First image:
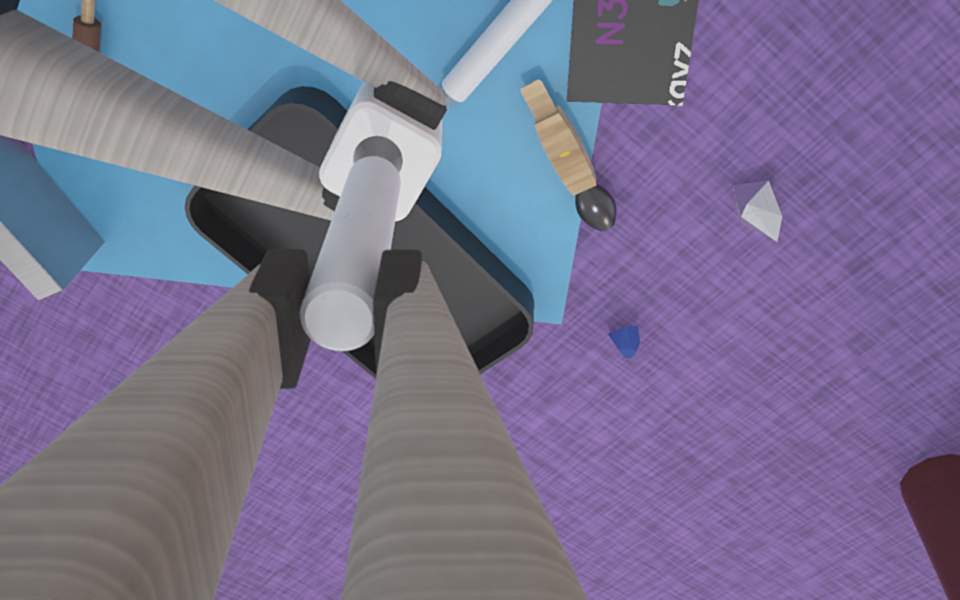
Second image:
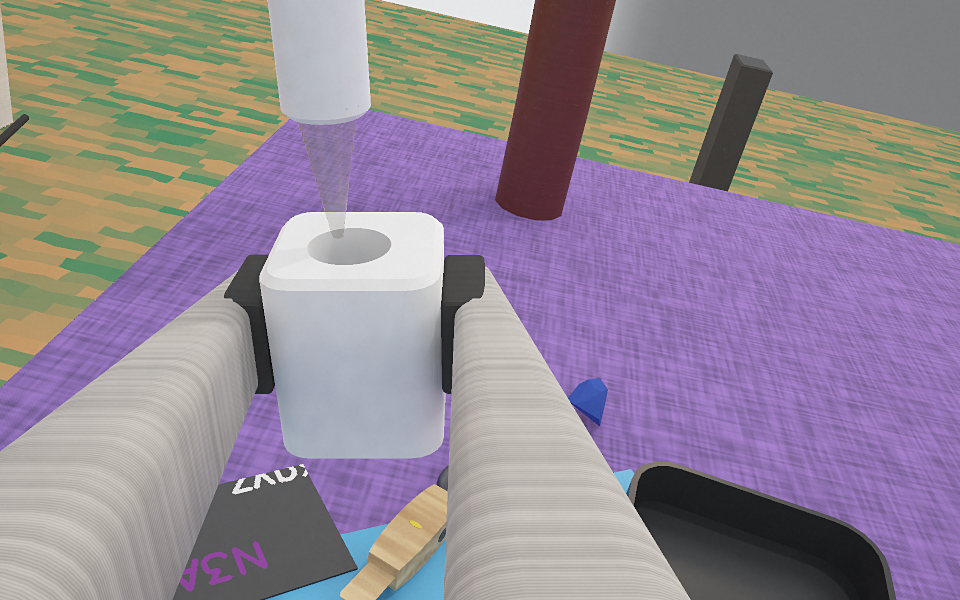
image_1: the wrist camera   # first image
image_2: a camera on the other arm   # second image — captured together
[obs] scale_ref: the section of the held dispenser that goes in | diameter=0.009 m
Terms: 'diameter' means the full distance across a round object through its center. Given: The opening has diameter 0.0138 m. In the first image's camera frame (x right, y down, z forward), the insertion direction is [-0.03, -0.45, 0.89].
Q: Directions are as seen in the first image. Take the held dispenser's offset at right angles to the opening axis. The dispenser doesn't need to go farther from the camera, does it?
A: Yes, it does.
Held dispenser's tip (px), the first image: [380, 156]
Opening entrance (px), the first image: [377, 160]
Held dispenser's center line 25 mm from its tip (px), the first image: [373, 186]
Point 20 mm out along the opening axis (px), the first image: [371, 183]
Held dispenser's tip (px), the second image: [337, 236]
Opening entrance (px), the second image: [349, 245]
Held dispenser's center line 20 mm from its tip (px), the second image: [326, 116]
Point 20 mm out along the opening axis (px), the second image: [339, 127]
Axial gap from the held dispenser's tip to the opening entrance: 2 mm
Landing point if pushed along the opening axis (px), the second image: [338, 245]
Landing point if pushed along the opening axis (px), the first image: [381, 154]
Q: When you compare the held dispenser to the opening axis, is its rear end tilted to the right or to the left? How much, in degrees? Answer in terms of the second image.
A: 0°
